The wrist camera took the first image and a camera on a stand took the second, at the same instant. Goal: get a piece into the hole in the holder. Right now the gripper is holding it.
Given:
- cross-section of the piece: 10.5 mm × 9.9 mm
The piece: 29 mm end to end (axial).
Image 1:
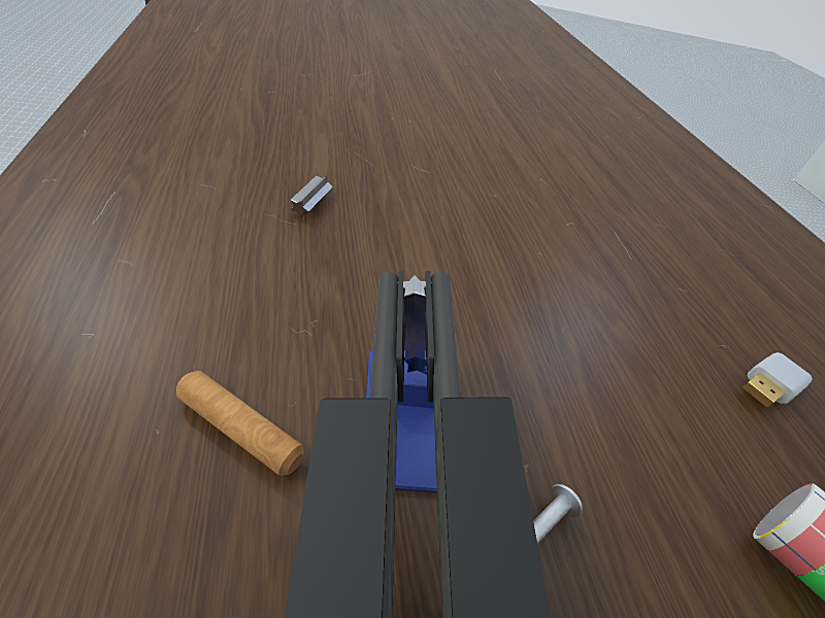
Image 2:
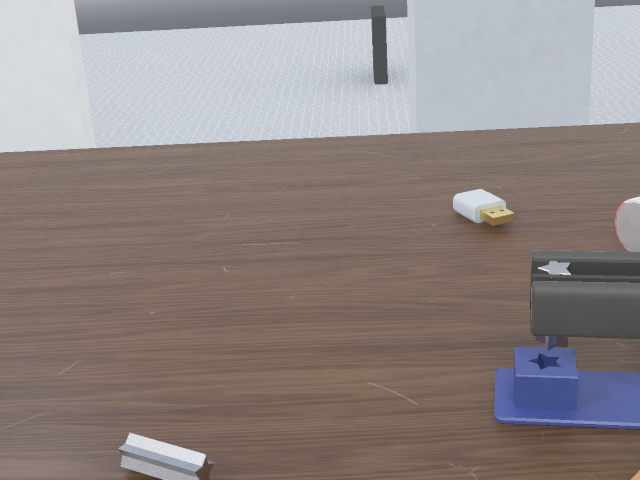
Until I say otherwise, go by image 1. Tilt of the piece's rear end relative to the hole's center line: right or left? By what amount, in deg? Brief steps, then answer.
Bottom at (415, 350)
20 mm back along its center line: (414, 307)
If it were straight, that would be at (427, 308)
The difference has a component of 12.6 px left
At about 3.21 px/mm, that's 12.6 / 3.21 = 3.9 mm
Its rear end leans asin(3.9 / 20) = 11° that way, so its bottom points right
So: 11° left
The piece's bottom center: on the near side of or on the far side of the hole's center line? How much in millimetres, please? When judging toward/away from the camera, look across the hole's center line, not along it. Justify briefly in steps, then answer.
Image 1: bottom at (415, 350), hole at (416, 363)
Image 2: bottom at (552, 341), hole at (545, 361)
Let g be the gap along the axis, d the offset away from image 1's camera, and s the offset to the right in image 1
s ≈ -1.8 mm
In image 1 it looks 4.0 mm out along the axis: 0.66 g + 0.75 d + 0.01 s = 4.0
In image 2 it looks 2.0 mm across the axis (right is positive): -0.98 d + 0.18 s = 2.0
Solving: g = 8.8 mm, d = -2.4 mm
So: 2.4 mm to the near side
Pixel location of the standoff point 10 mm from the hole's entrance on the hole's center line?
(422, 344)
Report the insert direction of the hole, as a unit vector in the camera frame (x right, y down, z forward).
[-0.19, 0.71, 0.68]
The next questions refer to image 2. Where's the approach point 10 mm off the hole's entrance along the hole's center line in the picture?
(546, 334)
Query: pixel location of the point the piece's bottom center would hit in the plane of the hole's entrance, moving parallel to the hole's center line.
(551, 365)
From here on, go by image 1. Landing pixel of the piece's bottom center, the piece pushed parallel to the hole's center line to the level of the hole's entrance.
(410, 366)
